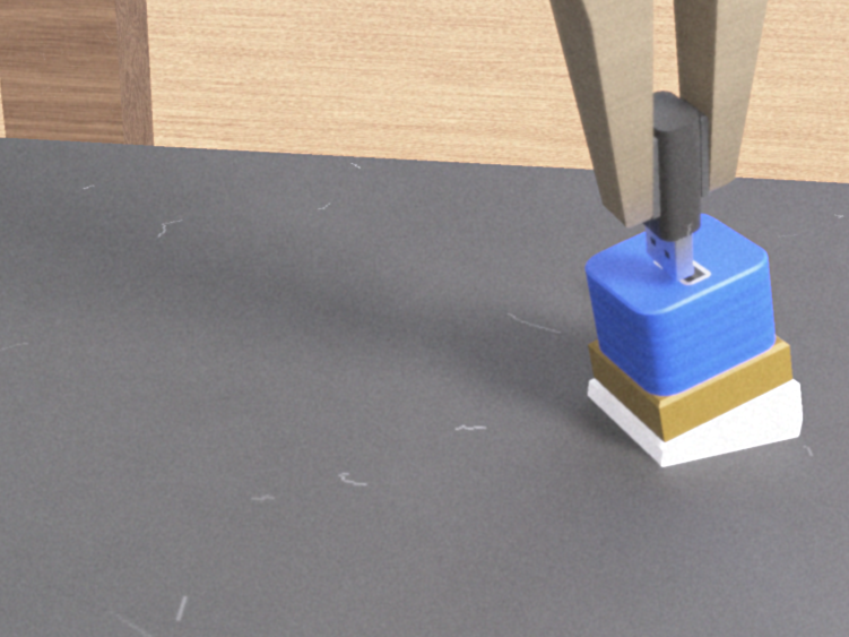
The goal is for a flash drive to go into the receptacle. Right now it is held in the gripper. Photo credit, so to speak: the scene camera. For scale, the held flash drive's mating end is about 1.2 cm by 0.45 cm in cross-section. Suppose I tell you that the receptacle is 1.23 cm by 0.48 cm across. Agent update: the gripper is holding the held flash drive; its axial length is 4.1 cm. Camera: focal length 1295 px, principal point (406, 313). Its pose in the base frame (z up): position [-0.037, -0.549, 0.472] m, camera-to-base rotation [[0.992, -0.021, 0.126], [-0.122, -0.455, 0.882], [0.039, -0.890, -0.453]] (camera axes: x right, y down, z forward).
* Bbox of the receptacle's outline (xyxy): [657, 252, 706, 283]
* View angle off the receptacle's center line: 57 degrees
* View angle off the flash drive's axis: 49 degrees
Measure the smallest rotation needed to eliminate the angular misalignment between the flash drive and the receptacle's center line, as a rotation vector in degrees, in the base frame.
[-9, -3, -3]
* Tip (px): (669, 263)
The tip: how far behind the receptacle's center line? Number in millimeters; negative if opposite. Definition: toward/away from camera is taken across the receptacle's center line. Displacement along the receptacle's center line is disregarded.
-1.9
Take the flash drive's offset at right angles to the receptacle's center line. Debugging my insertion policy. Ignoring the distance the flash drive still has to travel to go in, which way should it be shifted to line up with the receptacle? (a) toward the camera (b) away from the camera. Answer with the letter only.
b
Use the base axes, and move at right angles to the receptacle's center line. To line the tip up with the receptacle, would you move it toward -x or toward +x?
+x
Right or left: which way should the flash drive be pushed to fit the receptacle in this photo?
It should be pushed to the right.
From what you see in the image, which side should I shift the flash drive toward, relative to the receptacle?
The right
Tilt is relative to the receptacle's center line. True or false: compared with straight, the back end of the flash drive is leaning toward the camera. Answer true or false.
true
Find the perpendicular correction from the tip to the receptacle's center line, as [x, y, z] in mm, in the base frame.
[2.7, 1.3, 0.9]
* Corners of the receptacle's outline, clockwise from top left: (657, 260), (675, 252), (706, 274), (688, 283)
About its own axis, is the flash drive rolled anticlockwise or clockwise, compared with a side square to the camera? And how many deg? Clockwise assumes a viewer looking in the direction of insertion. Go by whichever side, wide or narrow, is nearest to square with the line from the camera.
33 degrees anticlockwise
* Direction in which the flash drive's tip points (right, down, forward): [0.16, 0.73, 0.67]
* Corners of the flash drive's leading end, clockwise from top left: (645, 253), (662, 245), (694, 274), (676, 282)
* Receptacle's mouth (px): (681, 267)
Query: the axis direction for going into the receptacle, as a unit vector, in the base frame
[0.28, 0.08, -0.96]
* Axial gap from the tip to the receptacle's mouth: 2.7 mm
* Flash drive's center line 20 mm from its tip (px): (667, 191)
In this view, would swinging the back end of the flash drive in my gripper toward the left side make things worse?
No
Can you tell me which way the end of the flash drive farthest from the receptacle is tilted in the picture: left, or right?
Right
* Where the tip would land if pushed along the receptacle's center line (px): (671, 273)
